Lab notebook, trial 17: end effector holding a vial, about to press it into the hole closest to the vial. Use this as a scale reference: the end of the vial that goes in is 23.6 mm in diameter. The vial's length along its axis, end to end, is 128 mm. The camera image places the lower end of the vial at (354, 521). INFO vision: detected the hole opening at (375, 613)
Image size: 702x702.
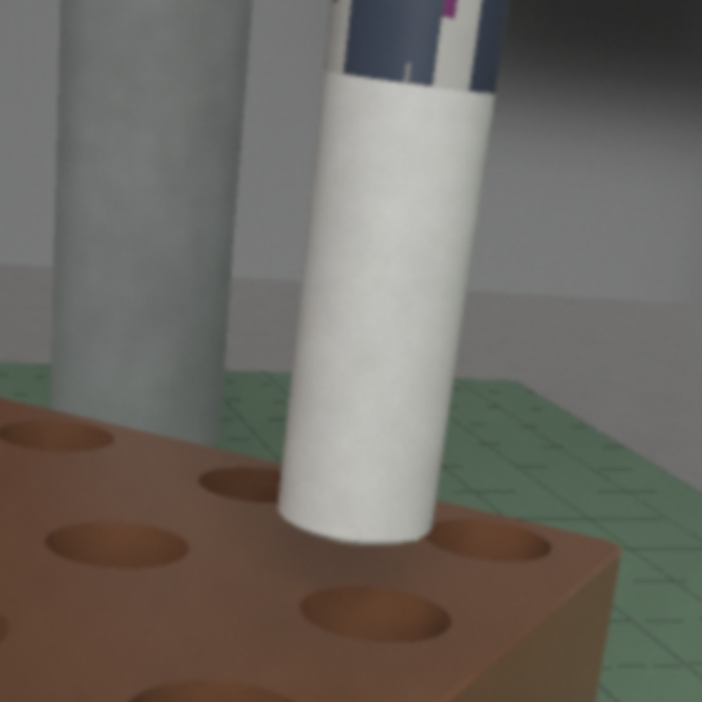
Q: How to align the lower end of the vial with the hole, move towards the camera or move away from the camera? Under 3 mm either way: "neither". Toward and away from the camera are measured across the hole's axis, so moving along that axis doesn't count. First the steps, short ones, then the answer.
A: Tip at (354, 521), hole at (375, 613)
Gap along the axis ≈ 16.6 mm
Pushed straight in, it lands at (343, 622)
Its miss has a component of 13.0 px towards the camera
Scale that way ≈ 2.26 px/mm
Offset = 13.0 / 2.26 = 5.8 mm
Final answer: Away
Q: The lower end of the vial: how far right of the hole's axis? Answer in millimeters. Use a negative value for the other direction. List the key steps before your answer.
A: Tip at (354, 521), hole at (375, 613)
Gap along the axis ≈ 16.6 mm
Pushed straight in, it lands at (343, 622)
Its miss has a component of 30.5 px left
Scale that way ≈ 6.29 px/mm
Offset = 30.5 / 6.29 = 4.8 mm
Final answer: -4.8
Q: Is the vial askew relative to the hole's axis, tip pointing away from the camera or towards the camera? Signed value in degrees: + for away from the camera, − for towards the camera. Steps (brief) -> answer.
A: If it were straight, the vial would be seen about 73° from end-on
It's seen about 72° from end-on
Its upper end leans 73 - 72 = 1° towards the camera, so its tip points away from the camera
Final answer: 1
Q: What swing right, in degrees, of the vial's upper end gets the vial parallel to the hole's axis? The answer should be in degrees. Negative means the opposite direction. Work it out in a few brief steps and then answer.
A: Tip at (354, 521)
50 mm back along its center line: (396, 183)
If it were straight, that would be at (389, 181)
The difference has a component of 7.6 px right
At about 7.14 px/mm, that's 7.6 / 7.14 = 1.1 mm
Its upper end leans asin(1.1 / 50) = 1° that way, so its tip points left
Final answer: -1
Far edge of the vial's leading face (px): (357, 501)
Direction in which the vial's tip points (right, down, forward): [-0.13, 0.91, 0.39]
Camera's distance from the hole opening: 24.2 cm
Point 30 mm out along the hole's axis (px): (395, 431)
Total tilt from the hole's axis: 1 degree
